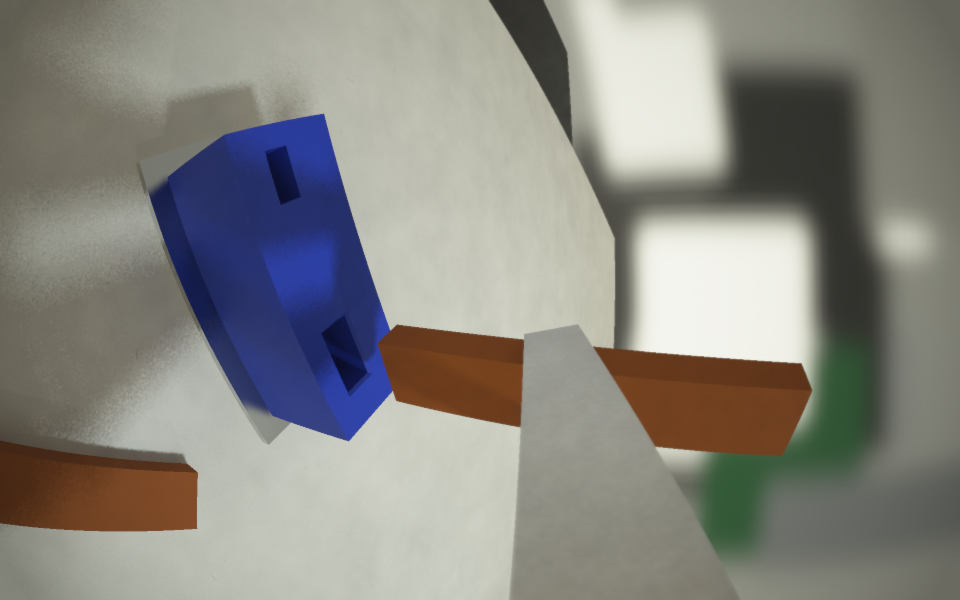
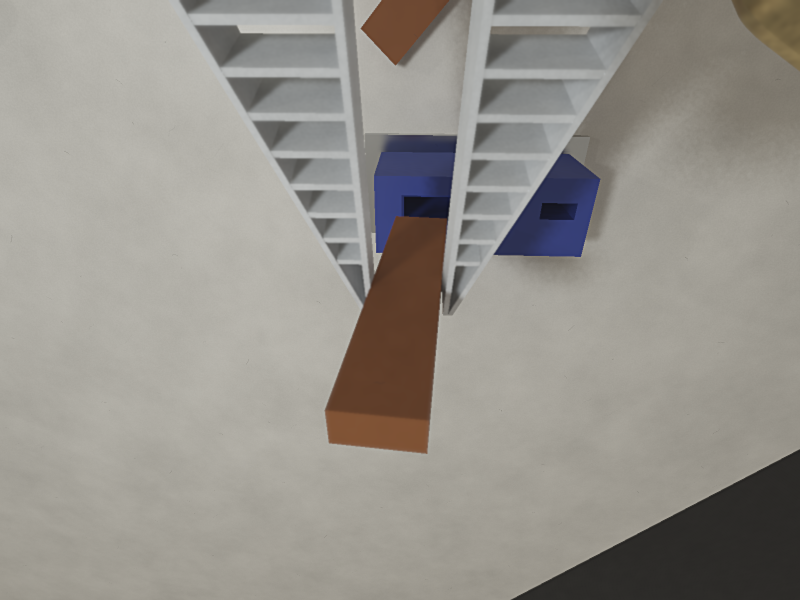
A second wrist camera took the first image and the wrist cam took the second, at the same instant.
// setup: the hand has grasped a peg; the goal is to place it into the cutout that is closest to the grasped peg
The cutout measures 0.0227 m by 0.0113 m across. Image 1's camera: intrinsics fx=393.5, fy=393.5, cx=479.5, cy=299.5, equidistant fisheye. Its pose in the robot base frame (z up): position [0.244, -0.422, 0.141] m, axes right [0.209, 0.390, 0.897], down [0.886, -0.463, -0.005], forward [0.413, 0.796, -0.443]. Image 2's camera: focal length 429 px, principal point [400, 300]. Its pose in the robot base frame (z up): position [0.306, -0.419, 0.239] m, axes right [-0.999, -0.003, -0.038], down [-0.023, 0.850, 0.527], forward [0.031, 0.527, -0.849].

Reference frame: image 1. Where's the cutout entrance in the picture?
[347, 354]
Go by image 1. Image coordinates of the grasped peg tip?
[396, 363]
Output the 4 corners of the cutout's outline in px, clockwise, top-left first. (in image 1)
[323, 333], [346, 315], [369, 372], [350, 392]
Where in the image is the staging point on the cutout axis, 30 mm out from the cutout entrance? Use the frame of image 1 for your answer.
[424, 362]
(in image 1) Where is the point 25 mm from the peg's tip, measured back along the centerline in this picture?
[470, 376]
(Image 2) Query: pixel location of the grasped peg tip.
[421, 228]
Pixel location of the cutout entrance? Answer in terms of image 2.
[428, 209]
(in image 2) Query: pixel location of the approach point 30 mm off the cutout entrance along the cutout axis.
[429, 235]
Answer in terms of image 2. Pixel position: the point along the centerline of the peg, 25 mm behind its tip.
[415, 254]
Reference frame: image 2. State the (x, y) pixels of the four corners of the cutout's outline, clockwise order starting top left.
[403, 197], [454, 197], [452, 221], [403, 220]
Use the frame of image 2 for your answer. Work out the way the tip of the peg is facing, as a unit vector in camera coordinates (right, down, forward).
[0.13, -0.53, 0.84]
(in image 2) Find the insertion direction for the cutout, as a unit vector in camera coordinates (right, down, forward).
[0.04, -0.53, 0.85]
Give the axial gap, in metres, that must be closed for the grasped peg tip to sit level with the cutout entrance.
0.0170 m
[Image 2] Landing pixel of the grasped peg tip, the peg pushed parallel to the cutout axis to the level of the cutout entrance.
[420, 214]
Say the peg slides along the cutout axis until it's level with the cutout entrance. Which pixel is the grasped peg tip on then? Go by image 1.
[356, 359]
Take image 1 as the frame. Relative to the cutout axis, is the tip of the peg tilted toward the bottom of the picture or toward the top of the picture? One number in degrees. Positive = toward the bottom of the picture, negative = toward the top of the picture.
-4
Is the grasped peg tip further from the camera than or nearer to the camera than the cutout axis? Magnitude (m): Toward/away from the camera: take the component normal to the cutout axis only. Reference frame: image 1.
0.0041 m further
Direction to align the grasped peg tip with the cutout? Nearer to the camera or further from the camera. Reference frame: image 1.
nearer
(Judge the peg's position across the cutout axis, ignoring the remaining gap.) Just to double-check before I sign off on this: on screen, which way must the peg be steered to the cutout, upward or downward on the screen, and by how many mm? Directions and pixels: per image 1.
Upward, 1.1 mm
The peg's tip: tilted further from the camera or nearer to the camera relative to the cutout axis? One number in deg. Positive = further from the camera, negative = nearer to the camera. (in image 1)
-3
